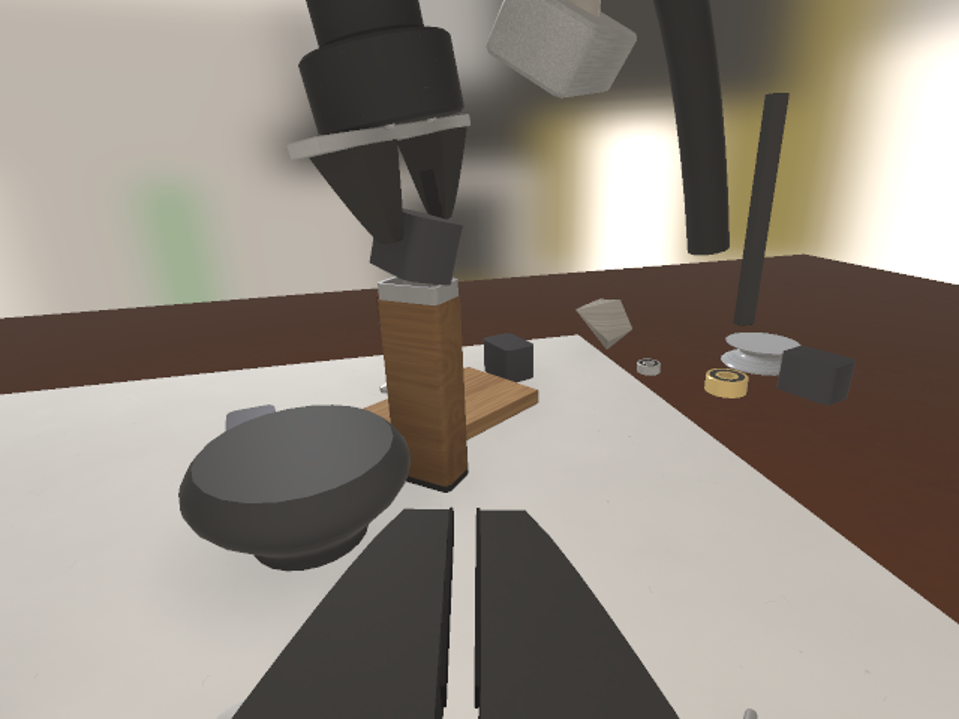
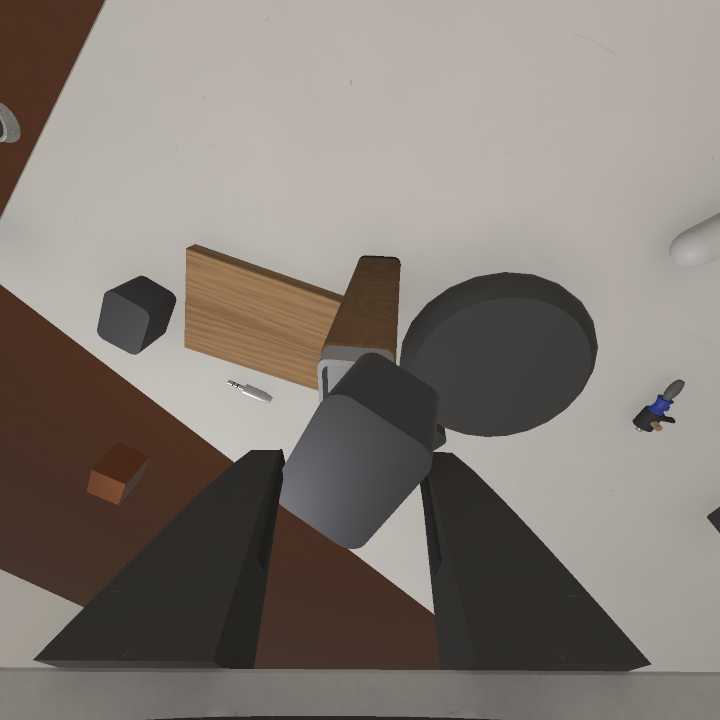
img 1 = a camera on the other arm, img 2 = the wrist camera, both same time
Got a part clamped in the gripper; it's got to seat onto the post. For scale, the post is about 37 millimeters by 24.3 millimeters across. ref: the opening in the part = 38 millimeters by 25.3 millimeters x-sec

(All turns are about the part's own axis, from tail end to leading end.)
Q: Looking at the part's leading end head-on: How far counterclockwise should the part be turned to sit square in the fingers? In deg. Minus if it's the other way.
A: -28

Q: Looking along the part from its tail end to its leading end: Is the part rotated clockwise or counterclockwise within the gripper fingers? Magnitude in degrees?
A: 28° clockwise

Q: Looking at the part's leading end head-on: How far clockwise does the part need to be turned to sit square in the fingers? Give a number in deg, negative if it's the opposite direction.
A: 28

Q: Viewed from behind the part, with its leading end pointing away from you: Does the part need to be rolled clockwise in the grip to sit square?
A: No
